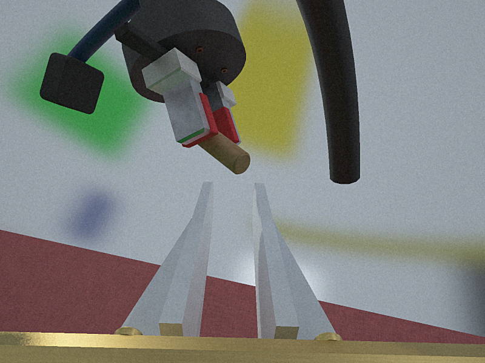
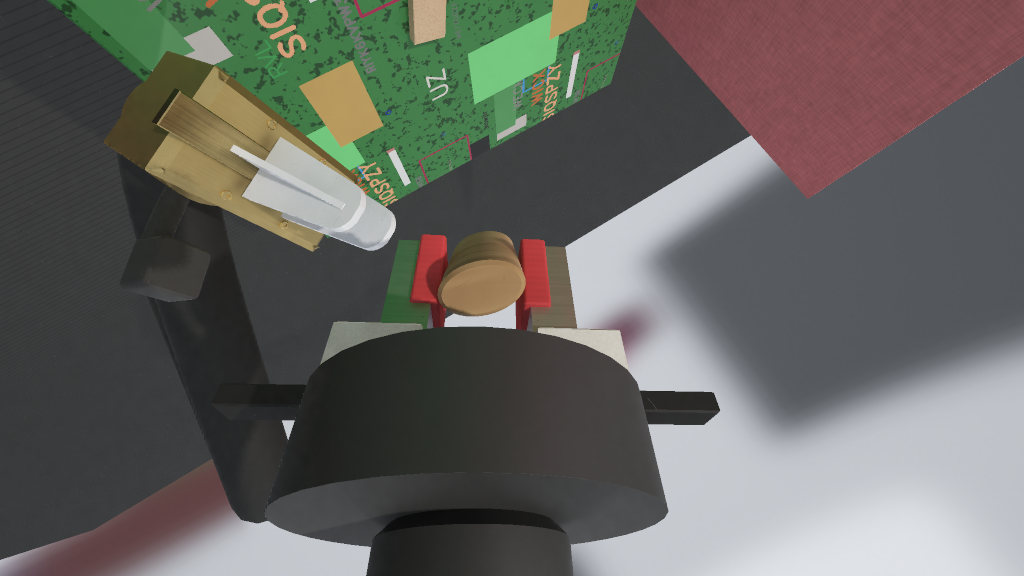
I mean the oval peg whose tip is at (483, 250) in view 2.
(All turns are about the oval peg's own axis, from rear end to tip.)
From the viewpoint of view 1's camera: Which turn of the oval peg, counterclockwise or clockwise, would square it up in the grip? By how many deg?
counterclockwise, 16°

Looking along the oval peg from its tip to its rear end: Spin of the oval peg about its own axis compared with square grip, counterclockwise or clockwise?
clockwise
